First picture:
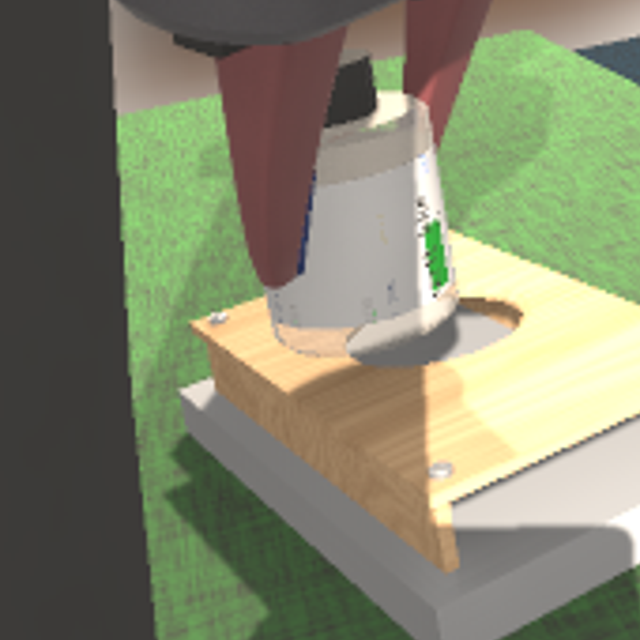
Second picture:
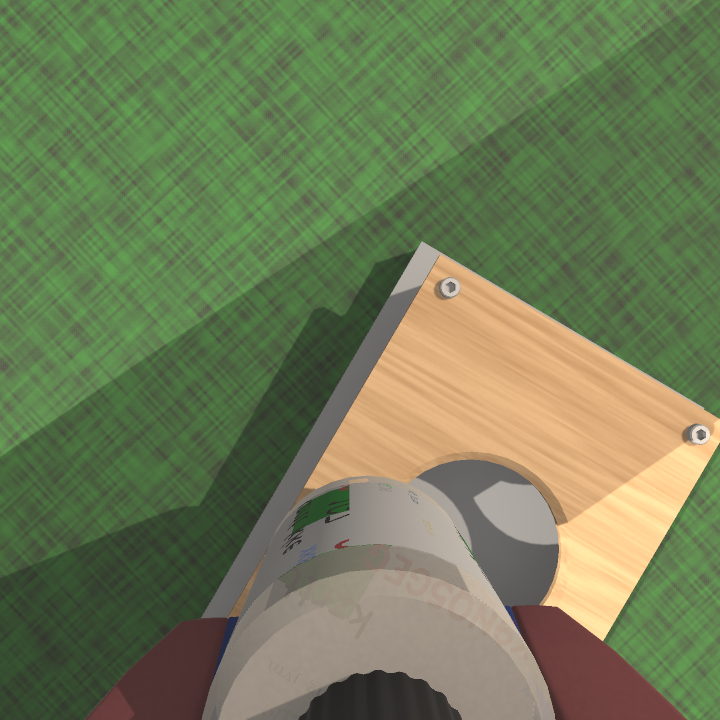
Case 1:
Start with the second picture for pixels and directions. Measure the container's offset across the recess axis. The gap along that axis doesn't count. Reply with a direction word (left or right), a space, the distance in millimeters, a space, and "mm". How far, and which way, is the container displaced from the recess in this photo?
left 22 mm
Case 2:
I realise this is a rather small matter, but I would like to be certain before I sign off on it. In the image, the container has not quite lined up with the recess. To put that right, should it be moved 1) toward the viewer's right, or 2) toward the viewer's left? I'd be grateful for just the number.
1
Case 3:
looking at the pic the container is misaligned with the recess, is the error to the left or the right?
to the left
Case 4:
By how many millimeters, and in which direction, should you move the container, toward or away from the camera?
8 mm away from the camera
